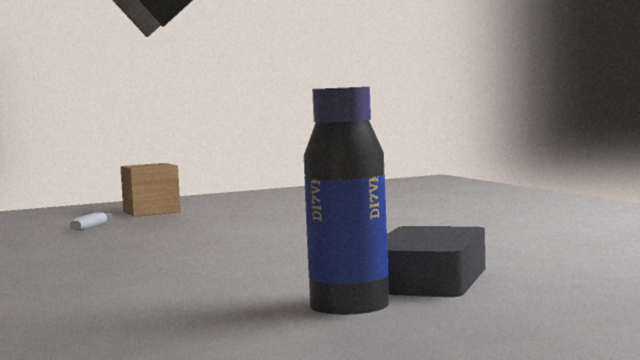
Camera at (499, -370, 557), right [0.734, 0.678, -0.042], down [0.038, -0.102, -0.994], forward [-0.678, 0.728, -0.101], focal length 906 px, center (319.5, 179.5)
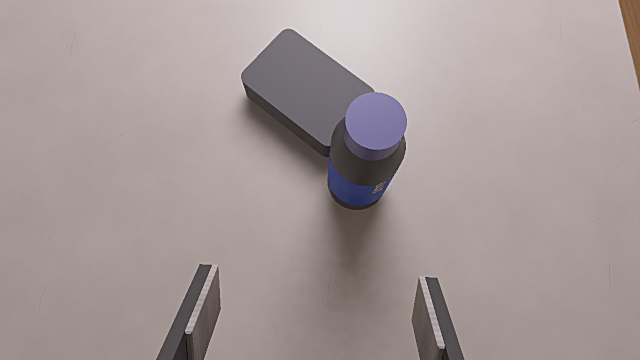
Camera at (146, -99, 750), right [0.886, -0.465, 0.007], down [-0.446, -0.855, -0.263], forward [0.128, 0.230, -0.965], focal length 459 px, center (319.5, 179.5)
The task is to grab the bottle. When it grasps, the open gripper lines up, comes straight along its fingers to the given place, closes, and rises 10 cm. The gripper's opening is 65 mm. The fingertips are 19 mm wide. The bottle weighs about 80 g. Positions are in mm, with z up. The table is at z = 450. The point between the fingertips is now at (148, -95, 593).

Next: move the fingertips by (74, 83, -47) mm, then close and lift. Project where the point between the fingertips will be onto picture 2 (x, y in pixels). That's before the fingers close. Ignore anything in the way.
(372, 70)

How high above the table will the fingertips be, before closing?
96 mm

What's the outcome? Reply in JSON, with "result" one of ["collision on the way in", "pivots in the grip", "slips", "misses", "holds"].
{"result": "slips"}

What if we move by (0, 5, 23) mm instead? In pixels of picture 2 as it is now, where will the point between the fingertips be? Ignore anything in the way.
(308, 273)

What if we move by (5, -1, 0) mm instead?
(332, 289)

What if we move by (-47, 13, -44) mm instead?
(202, 321)

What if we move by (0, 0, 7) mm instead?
(317, 291)

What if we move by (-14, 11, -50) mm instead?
(277, 288)

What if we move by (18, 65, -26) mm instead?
(284, 135)

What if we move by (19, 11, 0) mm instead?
(353, 237)

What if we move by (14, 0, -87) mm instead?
(341, 283)
